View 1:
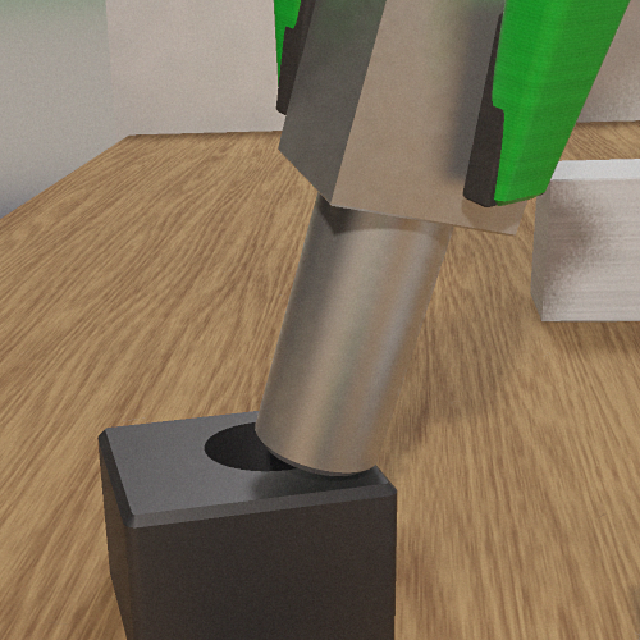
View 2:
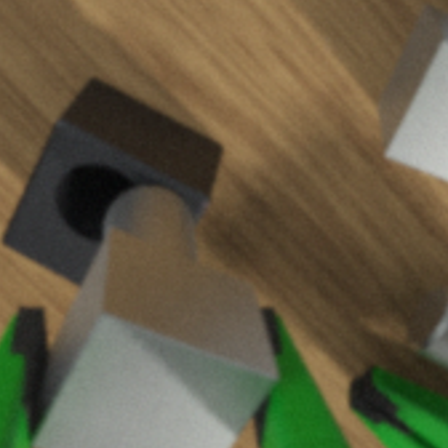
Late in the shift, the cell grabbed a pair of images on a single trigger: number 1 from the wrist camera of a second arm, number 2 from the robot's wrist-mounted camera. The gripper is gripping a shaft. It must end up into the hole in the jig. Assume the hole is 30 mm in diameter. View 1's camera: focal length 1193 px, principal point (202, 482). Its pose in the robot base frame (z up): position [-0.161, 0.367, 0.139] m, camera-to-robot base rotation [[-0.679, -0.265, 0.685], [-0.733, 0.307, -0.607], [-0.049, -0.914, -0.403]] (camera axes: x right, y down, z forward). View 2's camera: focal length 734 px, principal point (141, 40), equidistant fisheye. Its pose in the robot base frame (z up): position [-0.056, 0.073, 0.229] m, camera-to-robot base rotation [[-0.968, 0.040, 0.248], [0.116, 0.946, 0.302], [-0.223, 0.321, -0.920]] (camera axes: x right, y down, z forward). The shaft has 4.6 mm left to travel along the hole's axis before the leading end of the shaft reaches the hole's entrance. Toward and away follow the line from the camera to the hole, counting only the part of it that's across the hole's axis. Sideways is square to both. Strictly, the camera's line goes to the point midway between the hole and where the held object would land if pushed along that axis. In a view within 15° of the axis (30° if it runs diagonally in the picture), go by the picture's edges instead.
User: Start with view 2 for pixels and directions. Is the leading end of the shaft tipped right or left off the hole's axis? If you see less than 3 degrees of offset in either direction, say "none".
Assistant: Left

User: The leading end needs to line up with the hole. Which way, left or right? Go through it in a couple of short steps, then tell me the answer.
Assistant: Leading end at (149, 224), hole at (99, 205)
Gap along the axis ≈ 4.6 mm
Pushed straight in, it lands at (152, 216)
Its miss has a component of 52.6 px right
Scale that way ≈ 3.17 px/mm
Offset = 52.6 / 3.17 = 16.6 mm
Answer: Left

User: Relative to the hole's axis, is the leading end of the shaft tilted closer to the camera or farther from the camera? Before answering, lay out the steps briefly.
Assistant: Leading end at (149, 224)
50 mm back along its center line: (149, 304)
If it were straight, that would be at (106, 328)
The difference has a component of 34.5 px closer to the camera
At about 2.9 px/mm, that's 34.5 / 2.9 = 11.9 mm
Its back end leans asin(11.9 / 50) = 14° that way, so its leading end points farther from the camera
Answer: Farther
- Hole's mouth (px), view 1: (270, 444)
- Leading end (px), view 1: (314, 449)
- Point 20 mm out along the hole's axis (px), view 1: (268, 360)
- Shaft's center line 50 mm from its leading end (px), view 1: (381, 222)
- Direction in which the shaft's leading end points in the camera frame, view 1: [-0.22, 0.86, 0.46]
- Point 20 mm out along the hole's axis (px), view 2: (81, 239)
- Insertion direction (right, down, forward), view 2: [0.22, -0.32, 0.92]
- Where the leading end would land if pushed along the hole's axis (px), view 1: (314, 469)

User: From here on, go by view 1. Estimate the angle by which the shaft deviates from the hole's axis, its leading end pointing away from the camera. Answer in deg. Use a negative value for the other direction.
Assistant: 3

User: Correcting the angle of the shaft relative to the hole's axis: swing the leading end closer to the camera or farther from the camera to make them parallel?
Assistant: Closer

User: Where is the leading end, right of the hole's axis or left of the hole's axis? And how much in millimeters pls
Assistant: Right, 9.5 mm

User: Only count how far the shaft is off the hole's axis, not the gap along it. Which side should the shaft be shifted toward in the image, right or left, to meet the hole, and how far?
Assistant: Left, 9.5 mm
